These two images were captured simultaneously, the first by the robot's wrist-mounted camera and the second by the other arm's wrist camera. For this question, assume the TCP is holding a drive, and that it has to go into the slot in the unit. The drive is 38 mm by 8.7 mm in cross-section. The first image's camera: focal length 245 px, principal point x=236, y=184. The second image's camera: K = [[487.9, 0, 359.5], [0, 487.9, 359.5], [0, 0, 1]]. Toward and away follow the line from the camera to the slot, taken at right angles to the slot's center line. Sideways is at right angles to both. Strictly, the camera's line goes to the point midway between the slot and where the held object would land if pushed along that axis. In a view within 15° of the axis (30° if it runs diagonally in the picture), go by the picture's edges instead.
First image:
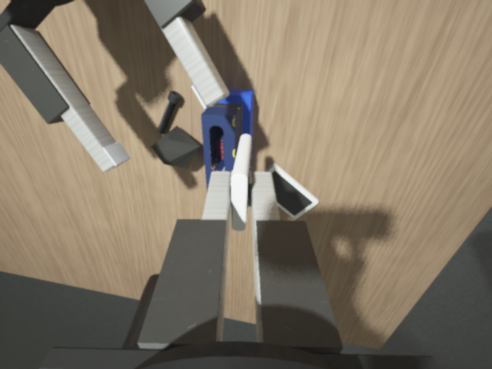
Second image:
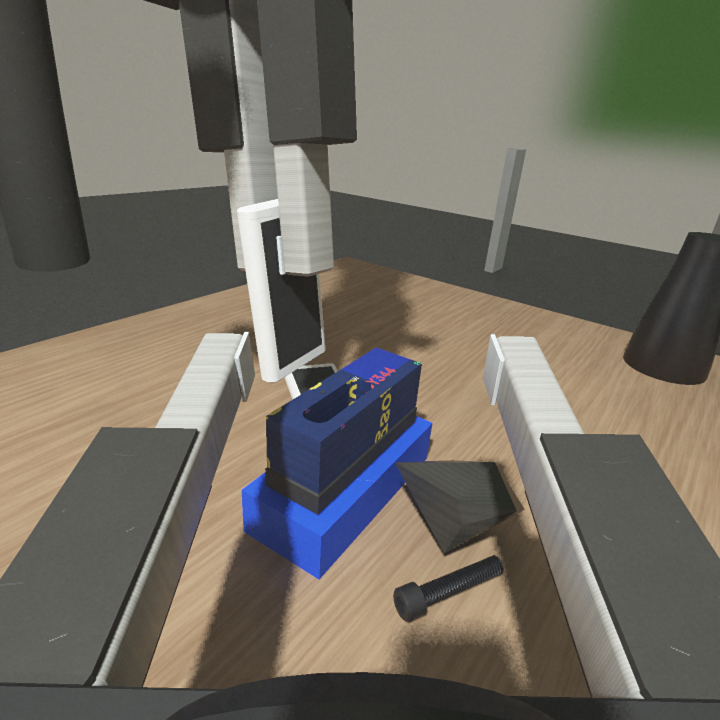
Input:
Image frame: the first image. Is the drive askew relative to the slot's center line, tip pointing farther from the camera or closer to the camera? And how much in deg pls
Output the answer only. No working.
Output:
5.2° farther
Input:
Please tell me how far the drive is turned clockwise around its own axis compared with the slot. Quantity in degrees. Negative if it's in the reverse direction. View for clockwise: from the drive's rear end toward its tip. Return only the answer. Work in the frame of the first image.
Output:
0.2
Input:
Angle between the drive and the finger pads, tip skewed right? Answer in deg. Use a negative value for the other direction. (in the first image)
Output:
3.5
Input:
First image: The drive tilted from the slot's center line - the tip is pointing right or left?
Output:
Left
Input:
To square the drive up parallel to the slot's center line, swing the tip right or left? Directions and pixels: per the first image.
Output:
Right
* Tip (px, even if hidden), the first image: x=245, y=156
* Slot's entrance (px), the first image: x=217, y=149
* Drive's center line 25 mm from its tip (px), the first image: x=243, y=170
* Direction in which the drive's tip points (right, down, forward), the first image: [0.08, -0.48, 0.87]
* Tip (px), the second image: x=295, y=364
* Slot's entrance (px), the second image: x=339, y=399
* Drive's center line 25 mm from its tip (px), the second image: x=289, y=312
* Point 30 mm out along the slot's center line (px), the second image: x=343, y=335
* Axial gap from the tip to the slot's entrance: 7.8 mm
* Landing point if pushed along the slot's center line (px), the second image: x=295, y=379
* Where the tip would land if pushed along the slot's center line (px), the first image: x=246, y=152
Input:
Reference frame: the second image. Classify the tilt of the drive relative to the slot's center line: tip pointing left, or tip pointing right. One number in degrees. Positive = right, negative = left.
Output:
6.2
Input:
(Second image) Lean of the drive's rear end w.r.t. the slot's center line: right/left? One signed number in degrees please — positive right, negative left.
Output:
-6.2
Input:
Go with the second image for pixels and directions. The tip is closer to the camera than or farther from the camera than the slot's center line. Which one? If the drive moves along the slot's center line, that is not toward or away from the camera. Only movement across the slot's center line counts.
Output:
Farther
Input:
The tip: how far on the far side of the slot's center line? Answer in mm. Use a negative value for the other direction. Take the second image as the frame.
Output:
16.0
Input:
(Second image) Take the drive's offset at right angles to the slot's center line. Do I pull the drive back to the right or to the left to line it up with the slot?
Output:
right
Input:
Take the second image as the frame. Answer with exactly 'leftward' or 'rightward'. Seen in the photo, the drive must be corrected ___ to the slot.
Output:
rightward
